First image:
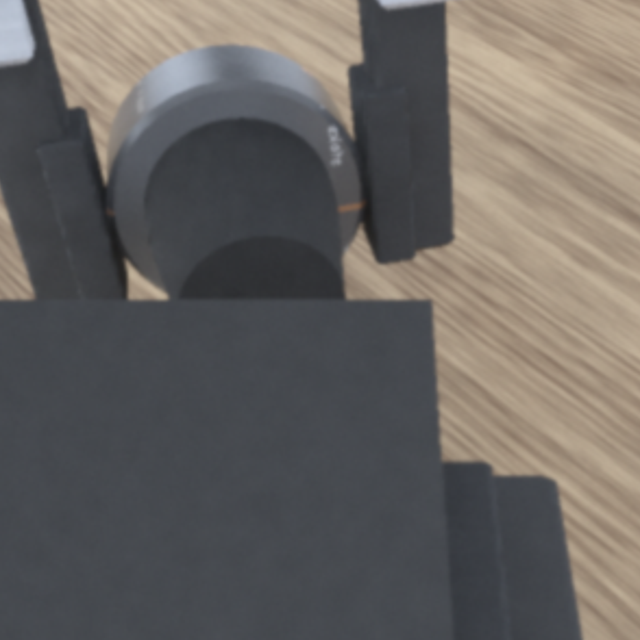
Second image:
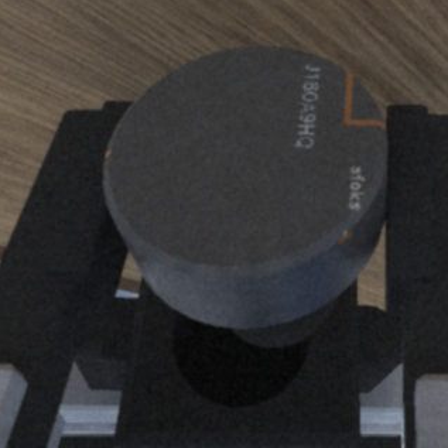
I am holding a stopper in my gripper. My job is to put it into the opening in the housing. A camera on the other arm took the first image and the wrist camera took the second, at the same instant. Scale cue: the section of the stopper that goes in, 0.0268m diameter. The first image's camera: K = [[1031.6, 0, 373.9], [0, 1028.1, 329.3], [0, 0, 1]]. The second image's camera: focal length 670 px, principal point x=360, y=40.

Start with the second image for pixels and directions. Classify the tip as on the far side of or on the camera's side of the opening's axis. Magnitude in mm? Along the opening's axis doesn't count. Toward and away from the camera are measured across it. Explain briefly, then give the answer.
The second image: tip at x=278, y=287, opening at x=243, y=329
The first image: tip at x=262, y=309, opening at x=202, y=425
Let g be the gap along the axis, d the offset away from the second image's camera, and s the offset to the right in the second image
s ≈ 4.1 mm
In the second image it looks 7.9 mm out along the axis: 0.25 g + 0.97 d - 0.05 s = 7.9
In the first image it looks 15.1 mm out along the axis: 0.75 g - 0.59 d + 0.28 s = 15.1
Solving: g = 20.9 mm, d = 3.0 mm
Final answer: Far side, 3.0 mm
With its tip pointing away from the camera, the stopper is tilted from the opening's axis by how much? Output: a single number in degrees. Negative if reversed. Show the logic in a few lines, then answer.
Tip at x=278, y=287
30 mm back along its center line: x=258, y=194
If it were straight, that would be at x=300, y=220
The difference has a component of 16.3 px away from the camera
At about 6.54 px/mm, that's 16.3 / 6.54 = 2.5 mm
Its rear end leans asin(2.5 / 30) = 5° that way, so its tip points towards the camera
Final answer: -5
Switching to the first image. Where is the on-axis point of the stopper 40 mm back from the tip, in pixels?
x=232, y=167
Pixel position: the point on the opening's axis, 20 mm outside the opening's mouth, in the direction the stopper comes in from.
x=222, y=302
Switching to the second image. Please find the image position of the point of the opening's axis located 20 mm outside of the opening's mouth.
x=250, y=299
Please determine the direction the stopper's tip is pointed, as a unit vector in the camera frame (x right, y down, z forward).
[0.01, 0.71, 0.70]
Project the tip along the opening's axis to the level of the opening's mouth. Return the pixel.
x=267, y=320
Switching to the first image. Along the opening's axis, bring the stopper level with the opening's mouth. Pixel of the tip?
x=247, y=437
